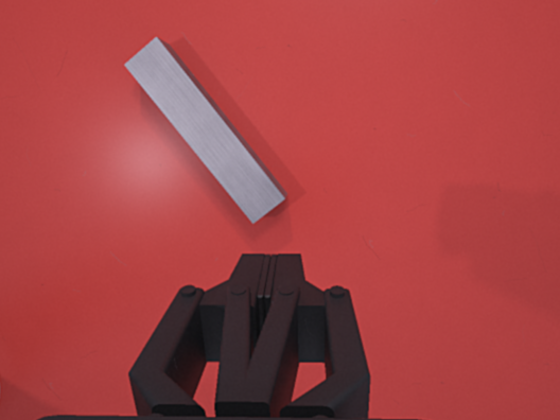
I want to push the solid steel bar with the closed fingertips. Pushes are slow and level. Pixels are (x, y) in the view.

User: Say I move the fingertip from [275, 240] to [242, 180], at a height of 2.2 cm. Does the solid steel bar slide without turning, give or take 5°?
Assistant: Yes.
